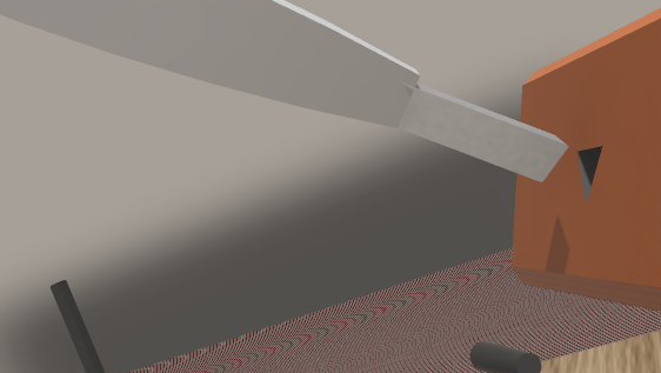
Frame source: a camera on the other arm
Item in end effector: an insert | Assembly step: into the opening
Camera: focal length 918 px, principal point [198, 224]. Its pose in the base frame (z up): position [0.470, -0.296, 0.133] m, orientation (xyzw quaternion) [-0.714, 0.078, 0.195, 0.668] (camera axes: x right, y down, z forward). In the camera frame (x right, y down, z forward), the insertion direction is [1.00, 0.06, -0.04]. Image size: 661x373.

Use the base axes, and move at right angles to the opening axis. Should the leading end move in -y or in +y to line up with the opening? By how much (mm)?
-y, 2.1 mm
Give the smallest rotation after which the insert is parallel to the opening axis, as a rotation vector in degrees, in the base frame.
[2, -17, 1]
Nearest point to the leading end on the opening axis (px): [564, 166]
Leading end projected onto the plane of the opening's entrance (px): [579, 156]
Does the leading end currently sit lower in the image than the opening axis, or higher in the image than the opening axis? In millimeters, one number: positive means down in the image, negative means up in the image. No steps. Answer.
-0.8
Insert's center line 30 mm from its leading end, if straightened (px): [183, 133]
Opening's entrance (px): [588, 167]
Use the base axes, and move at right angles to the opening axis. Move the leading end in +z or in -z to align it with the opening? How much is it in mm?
-z, 0.8 mm
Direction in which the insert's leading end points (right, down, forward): [0.93, 0.36, -0.03]
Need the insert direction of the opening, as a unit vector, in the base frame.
[0.89, 0.11, -0.44]
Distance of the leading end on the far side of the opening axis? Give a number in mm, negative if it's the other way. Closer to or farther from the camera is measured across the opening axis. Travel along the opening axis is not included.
+2.1
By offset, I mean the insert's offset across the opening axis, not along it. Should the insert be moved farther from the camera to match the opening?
No
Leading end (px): [556, 154]
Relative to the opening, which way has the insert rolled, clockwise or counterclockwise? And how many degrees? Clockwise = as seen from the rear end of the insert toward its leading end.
Clockwise, 18 degrees
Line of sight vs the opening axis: 69 degrees
